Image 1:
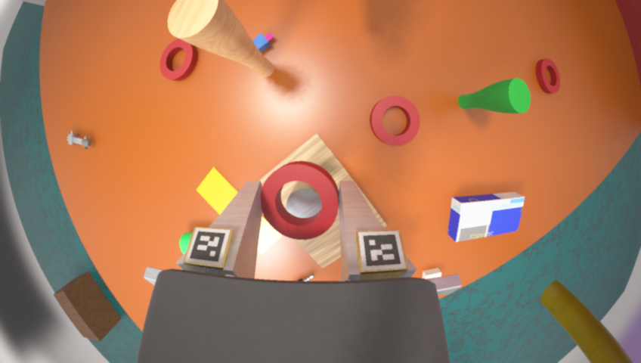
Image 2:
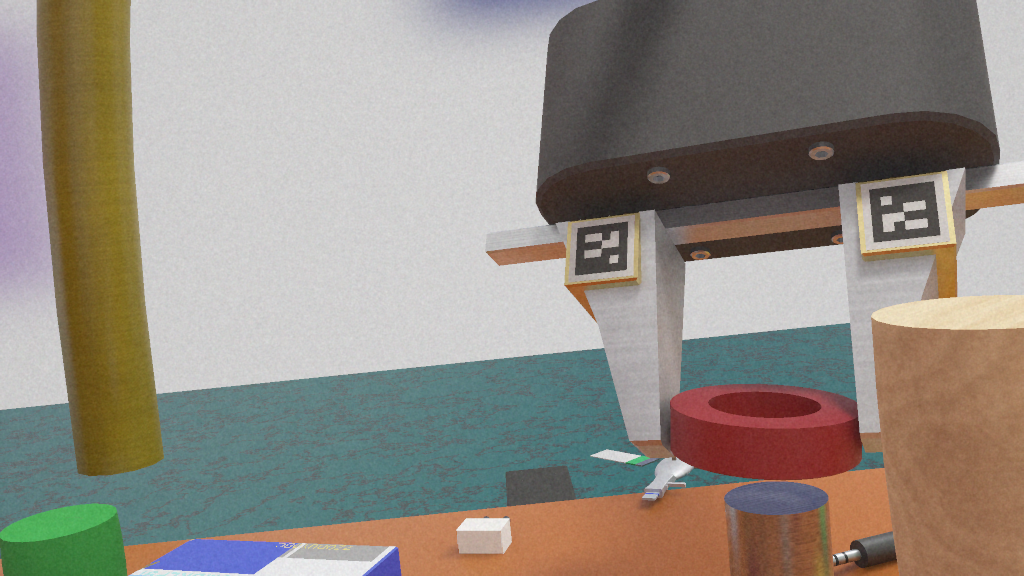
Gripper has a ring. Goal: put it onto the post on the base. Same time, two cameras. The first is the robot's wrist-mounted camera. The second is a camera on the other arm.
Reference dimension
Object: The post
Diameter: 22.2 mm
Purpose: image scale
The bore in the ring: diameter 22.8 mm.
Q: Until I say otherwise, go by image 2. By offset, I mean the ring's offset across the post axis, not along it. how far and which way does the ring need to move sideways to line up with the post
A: 2 mm right
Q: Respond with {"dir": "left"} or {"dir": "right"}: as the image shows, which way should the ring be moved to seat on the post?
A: {"dir": "right"}
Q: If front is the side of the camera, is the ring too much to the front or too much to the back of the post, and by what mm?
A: Too much to the front, 10 mm.
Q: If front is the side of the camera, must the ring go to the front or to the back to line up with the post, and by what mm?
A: To the back, 10 mm.
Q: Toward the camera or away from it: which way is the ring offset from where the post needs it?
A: Toward
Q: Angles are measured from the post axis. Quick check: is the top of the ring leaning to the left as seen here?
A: No.
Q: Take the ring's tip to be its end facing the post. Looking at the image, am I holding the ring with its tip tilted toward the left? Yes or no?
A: Yes
